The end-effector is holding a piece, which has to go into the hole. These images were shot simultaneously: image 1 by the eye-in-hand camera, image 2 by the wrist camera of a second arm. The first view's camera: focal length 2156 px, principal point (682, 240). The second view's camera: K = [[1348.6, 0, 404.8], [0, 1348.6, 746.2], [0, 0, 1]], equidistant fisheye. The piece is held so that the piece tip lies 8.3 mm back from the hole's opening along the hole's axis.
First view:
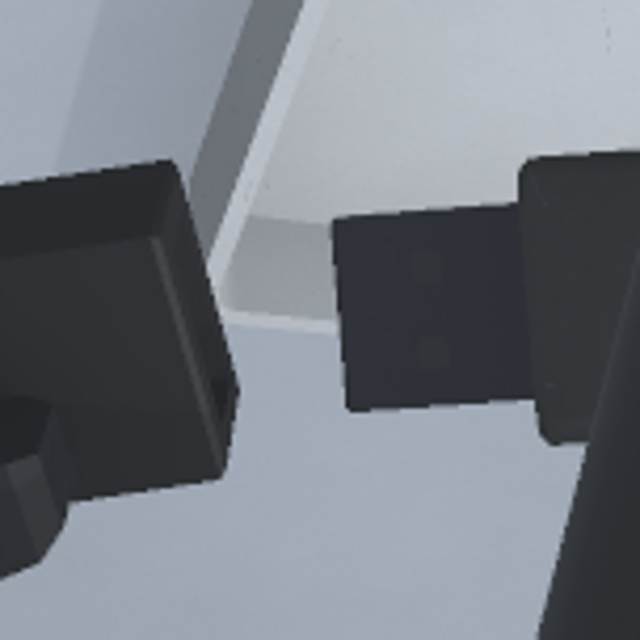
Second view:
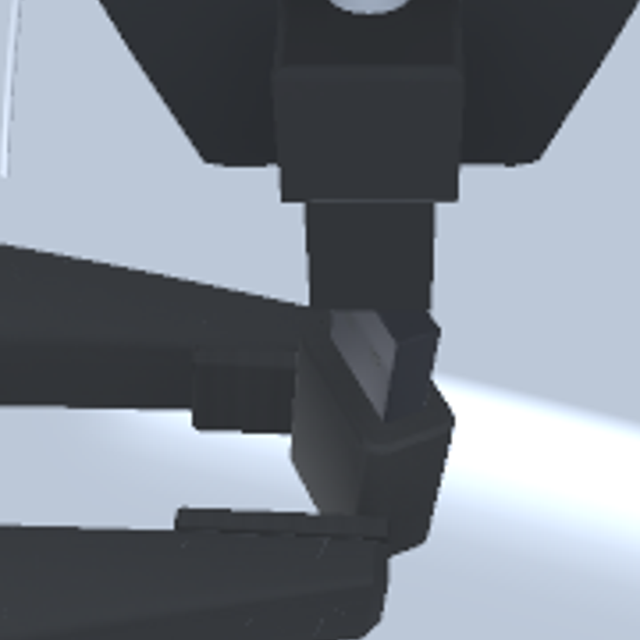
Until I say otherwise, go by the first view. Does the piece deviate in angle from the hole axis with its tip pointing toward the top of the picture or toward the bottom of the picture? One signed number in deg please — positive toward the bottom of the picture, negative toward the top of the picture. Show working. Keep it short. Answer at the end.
Tip at (345, 313)
10 mm back along its center line: (504, 301)
If it were straight, that would be at (504, 288)
The difference has a component of 12.5 px toward the bottom of the picture
At about 16.14 px/mm, that's 12.5 / 16.14 = 0.8 mm
Its back end leans asin(0.8 / 10) = 5° that way, so its tip points toward the top of the picture
=> -5
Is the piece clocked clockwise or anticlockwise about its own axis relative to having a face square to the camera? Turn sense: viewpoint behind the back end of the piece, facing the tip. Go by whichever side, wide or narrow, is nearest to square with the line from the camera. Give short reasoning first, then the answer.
Across its tip, its midline runs from (336, 217) to (353, 409)
Square to the camera, that would run from (338, 217) to (352, 409)
So it's rolled about 4° anticlockwise
=> Anticlockwise
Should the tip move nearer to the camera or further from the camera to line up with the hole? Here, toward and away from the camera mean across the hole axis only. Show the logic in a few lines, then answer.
The first view: tip at (345, 313), hole at (202, 318)
The second view: tip at (389, 290), hole at (371, 241)
Let g be the gap along the axis, d the offset away from the first view's camera, and s the offset downward in the first view
s ≈ 1.0 mm
In the first view it looks 8.6 mm out along the axis: 0.98 g + 0.21 d = 8.6
In the second view it looks 1.6 mm across the axis (right is positive): 0.87 d - 0.49 s = 1.6
Solving: g = 8.3 mm, d = 2.4 mm
=> Nearer
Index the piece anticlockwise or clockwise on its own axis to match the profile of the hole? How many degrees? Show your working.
Across its tip, its midline runs from (336, 217) to (353, 409)
Matched to the hole, that would run from (327, 229) to (361, 393)
So it's rolled about 27° clockwise
=> Anticlockwise, 27°
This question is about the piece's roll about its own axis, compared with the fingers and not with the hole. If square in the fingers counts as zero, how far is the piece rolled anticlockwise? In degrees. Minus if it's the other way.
-27
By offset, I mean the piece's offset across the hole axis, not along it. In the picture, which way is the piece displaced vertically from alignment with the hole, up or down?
Down
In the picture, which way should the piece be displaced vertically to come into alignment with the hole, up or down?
Up
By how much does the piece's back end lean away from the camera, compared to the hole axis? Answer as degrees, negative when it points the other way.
-4
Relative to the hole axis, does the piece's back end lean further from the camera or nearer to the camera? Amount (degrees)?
Nearer, 4°
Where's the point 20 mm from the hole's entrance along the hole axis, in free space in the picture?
(527, 268)
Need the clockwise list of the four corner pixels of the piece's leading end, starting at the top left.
(328, 218), (344, 215), (360, 404), (345, 414)
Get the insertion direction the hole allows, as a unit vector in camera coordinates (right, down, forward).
[-0.99, 0.15, -0.01]
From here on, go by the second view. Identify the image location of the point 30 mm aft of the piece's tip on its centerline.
(360, 476)
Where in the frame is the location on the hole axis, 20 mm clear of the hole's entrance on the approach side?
(373, 390)
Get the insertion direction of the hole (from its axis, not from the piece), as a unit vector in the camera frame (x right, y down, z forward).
[0.01, -0.42, -0.91]
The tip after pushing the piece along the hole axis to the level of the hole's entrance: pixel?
(390, 224)
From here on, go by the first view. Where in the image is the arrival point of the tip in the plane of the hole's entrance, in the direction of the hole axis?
(213, 333)
